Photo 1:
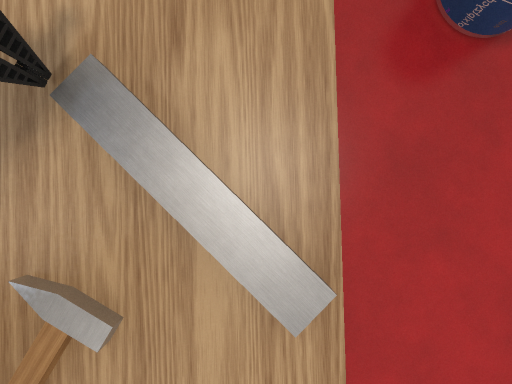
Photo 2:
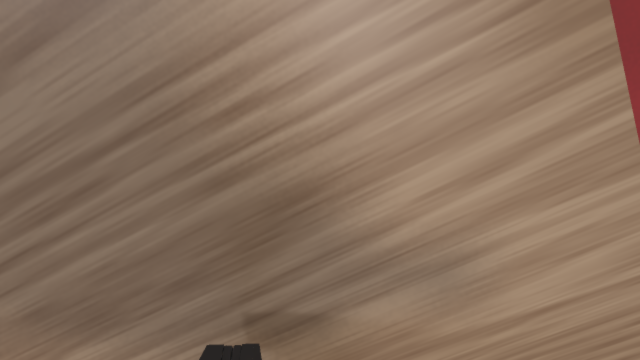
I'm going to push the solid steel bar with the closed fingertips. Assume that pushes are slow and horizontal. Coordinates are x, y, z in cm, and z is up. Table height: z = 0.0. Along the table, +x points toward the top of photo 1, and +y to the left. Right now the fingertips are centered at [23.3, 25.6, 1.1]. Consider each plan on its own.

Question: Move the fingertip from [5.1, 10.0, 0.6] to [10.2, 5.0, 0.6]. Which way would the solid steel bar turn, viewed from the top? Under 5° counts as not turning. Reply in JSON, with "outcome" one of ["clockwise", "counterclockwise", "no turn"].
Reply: {"outcome": "counterclockwise"}

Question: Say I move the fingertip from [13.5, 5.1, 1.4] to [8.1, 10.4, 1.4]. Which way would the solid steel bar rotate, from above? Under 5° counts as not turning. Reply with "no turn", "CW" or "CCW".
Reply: CW

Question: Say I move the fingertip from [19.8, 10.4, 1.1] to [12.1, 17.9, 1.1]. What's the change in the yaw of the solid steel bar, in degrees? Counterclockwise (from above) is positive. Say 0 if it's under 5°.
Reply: 29

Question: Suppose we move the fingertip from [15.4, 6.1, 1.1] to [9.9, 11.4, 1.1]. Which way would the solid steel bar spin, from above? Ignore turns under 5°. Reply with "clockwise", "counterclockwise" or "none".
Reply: clockwise

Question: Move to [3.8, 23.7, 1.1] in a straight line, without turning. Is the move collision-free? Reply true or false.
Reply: false

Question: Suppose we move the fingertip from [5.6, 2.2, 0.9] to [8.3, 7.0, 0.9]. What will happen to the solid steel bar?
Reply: It slides along with almost no turn.

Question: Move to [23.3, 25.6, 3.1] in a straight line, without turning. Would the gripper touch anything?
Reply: No

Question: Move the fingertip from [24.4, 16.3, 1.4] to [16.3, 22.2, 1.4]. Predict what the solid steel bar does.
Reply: It slides, and turns counterclockwise by about 30° (seen from above).

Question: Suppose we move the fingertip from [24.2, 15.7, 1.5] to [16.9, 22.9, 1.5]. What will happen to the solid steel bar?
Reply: It slides, and turns counterclockwise by about 30° (seen from above).

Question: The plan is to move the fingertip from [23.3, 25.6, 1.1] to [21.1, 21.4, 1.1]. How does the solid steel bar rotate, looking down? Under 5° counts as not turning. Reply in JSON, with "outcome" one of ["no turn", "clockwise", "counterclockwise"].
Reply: {"outcome": "no turn"}

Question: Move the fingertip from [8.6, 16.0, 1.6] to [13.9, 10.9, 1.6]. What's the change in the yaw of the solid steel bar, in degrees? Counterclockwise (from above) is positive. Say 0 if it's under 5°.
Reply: 20

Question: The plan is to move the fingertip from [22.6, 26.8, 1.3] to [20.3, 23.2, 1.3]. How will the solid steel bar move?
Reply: It slides along with almost no turn.

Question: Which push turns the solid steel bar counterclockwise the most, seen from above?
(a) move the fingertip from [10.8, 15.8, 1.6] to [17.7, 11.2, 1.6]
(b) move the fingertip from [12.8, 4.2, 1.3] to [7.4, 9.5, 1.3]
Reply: (a)
